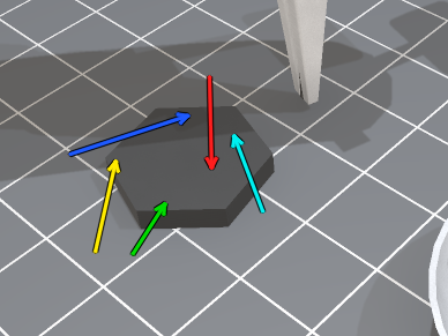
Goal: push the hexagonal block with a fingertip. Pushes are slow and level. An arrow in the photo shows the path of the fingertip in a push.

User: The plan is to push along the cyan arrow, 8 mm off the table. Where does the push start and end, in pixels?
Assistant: From [262, 211] to [234, 136]

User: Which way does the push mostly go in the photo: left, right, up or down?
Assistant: up

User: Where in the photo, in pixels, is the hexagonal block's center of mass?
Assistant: [190, 164]

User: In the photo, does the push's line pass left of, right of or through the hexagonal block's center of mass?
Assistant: Right of it

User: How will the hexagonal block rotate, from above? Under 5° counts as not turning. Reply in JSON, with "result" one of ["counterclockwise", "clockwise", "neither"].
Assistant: {"result": "counterclockwise"}
